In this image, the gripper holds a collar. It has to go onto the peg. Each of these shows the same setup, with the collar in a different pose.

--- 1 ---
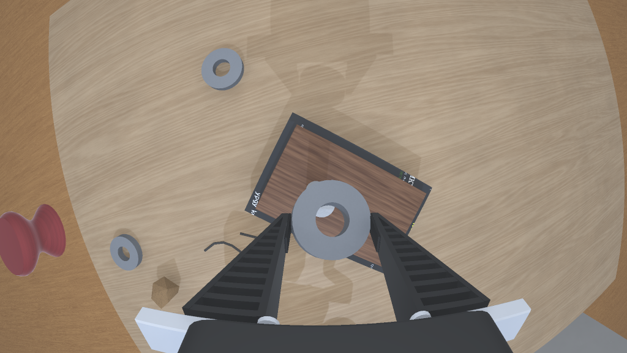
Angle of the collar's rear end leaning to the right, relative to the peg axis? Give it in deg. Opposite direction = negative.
6
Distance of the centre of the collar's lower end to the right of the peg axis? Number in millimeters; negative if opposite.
1
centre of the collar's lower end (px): [328, 221]

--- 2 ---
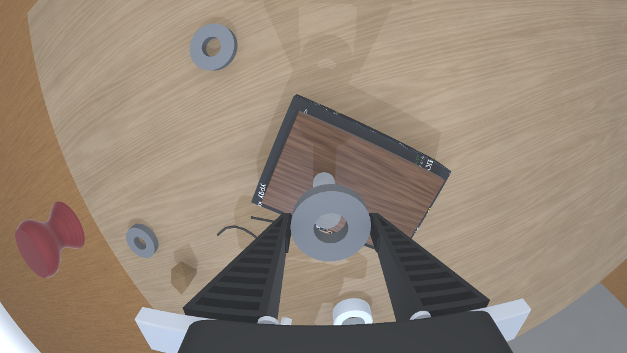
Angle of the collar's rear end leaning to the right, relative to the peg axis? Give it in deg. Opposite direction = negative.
0
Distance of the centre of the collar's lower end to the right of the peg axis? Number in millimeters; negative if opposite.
2
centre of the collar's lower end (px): [330, 219]

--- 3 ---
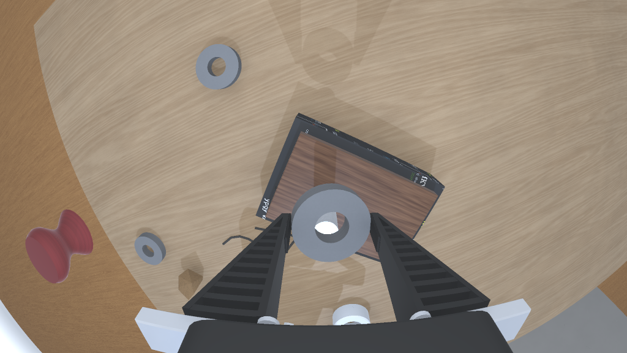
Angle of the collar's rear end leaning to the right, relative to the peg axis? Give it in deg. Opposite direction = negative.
8
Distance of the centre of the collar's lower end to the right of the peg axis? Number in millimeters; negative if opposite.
2
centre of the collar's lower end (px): [328, 219]

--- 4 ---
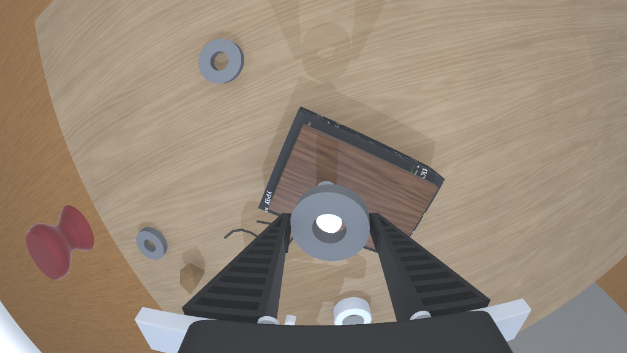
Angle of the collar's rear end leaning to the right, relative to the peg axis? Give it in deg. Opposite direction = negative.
-9
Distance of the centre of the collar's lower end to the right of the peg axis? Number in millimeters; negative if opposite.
1
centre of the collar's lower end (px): [331, 219]

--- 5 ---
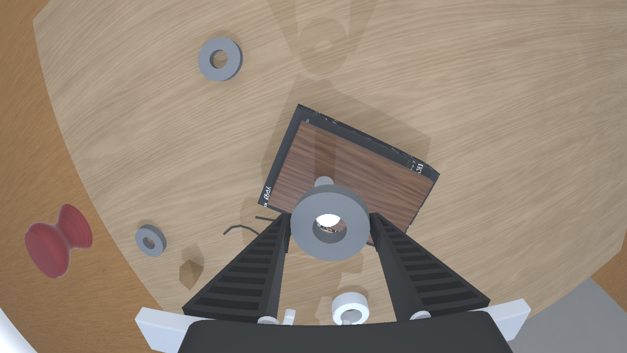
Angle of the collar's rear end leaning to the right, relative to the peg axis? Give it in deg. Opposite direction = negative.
-10
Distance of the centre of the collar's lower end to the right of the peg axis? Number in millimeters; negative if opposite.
1
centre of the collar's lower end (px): [331, 219]

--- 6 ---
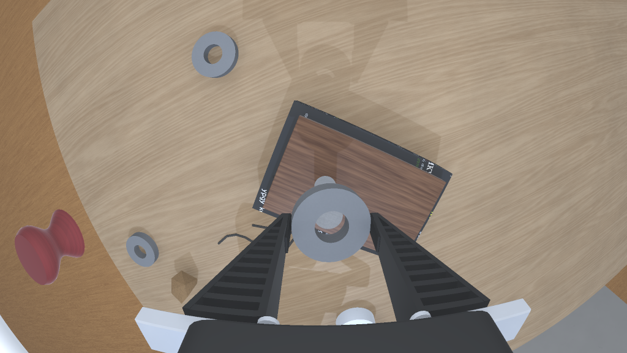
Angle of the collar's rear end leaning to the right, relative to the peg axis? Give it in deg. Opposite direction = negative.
6
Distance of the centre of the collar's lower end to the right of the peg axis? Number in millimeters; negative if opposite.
0
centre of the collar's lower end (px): [329, 219]

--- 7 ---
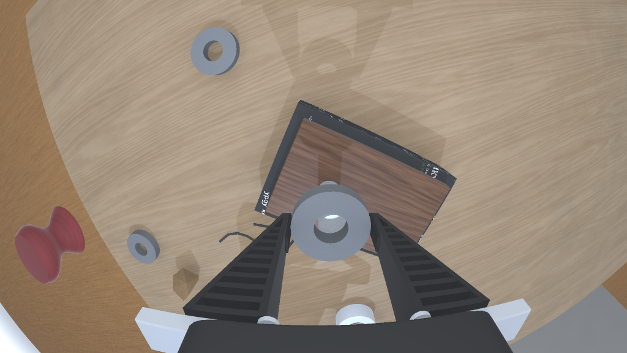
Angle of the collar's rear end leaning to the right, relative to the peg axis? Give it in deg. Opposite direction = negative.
0
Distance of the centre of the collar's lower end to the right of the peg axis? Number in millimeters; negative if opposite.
-1
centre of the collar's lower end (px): [330, 219]

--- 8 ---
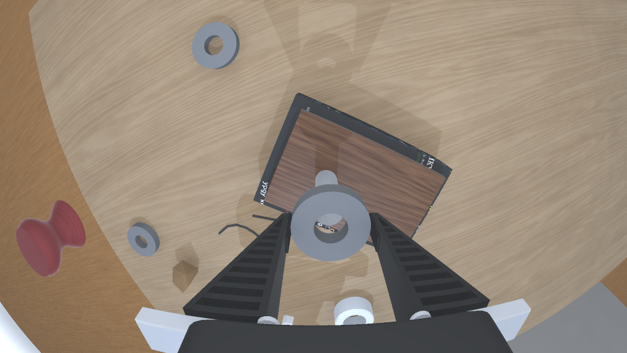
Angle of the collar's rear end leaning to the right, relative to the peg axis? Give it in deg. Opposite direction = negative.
0
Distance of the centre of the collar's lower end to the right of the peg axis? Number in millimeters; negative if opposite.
0
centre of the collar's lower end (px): [330, 219]
